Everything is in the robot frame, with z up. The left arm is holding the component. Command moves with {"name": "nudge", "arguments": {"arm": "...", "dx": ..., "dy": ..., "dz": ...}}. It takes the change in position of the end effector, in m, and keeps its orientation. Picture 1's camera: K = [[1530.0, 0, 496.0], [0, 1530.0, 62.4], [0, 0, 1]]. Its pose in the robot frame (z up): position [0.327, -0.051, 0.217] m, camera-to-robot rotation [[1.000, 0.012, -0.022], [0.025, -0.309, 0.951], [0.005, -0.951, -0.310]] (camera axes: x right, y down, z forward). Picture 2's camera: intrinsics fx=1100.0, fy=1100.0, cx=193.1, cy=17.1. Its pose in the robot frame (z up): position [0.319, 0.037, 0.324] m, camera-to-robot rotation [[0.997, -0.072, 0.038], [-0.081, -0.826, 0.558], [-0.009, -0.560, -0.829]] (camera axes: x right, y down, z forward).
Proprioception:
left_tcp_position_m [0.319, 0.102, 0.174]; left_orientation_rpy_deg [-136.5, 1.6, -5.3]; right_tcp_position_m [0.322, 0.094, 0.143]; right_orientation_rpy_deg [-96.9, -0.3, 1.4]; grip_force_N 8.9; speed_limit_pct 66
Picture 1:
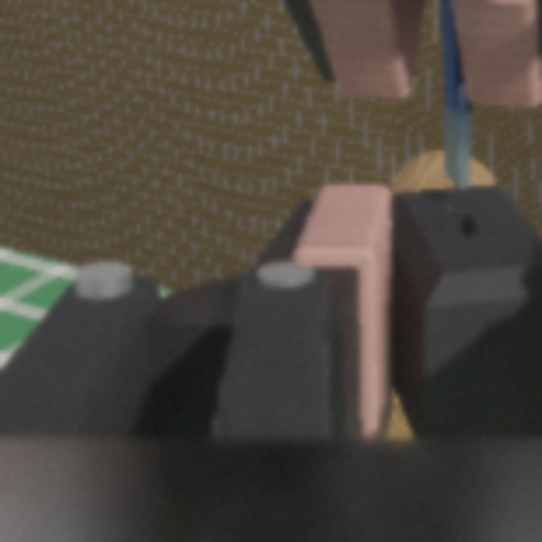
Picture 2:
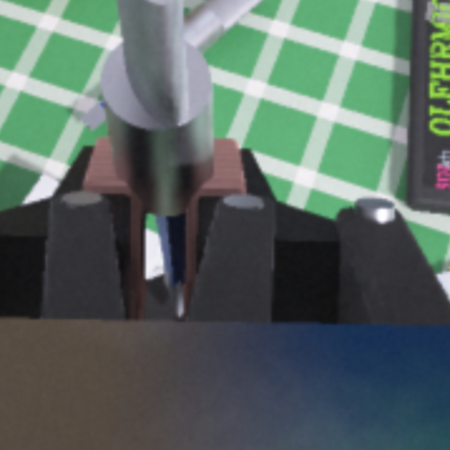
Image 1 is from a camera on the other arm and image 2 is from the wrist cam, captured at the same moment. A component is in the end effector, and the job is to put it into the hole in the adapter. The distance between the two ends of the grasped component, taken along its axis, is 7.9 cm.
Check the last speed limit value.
66%
